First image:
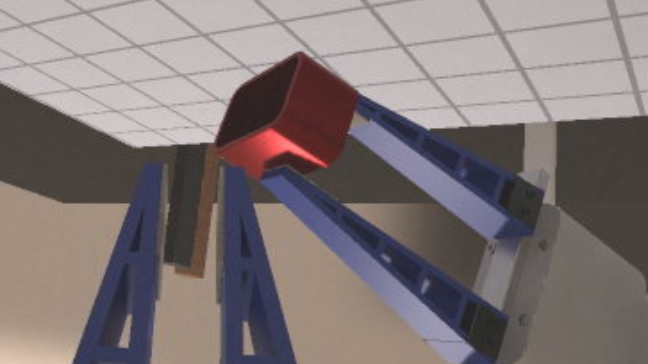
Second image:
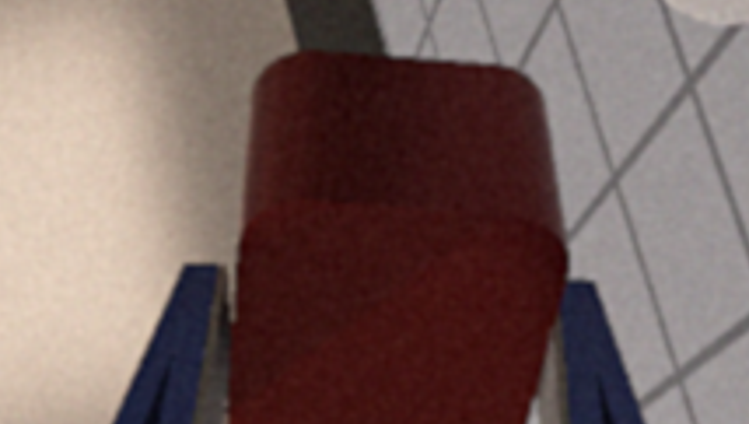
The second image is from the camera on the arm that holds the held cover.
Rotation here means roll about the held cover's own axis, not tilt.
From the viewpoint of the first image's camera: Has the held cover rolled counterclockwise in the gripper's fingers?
yes
